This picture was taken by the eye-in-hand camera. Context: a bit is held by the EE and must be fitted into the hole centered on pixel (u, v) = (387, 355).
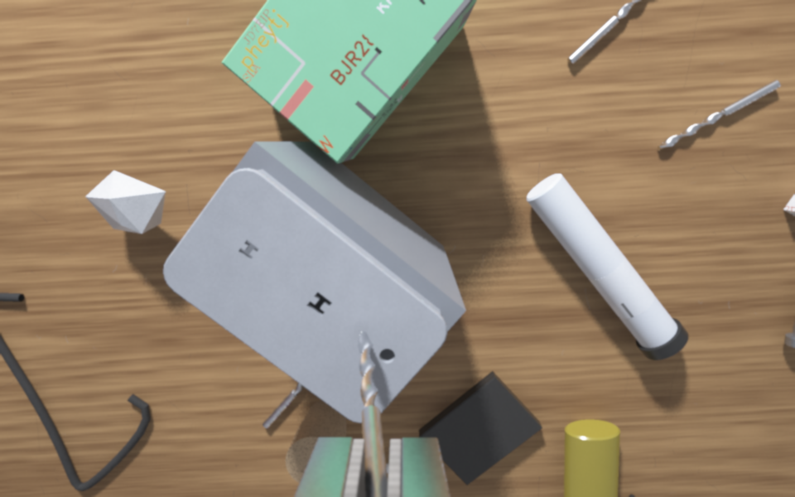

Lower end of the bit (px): (365, 336)
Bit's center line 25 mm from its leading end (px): (369, 389)
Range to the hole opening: 14.9 cm
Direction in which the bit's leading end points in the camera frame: [-0.10, -0.35, 0.93]
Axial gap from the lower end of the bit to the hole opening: 1.4 mm
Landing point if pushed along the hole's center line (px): (365, 335)

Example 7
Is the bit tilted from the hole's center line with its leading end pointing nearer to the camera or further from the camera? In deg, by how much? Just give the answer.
7.0 deg nearer

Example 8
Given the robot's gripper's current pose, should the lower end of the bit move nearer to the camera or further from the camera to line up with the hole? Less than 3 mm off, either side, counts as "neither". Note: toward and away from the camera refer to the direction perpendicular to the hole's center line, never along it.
Further

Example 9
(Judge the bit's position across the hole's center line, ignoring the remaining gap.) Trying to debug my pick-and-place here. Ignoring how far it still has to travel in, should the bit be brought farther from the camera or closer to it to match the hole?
Farther

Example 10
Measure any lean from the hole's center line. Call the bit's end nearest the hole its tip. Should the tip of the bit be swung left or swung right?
It should be swung right.

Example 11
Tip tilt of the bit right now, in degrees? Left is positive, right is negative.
+7.9°
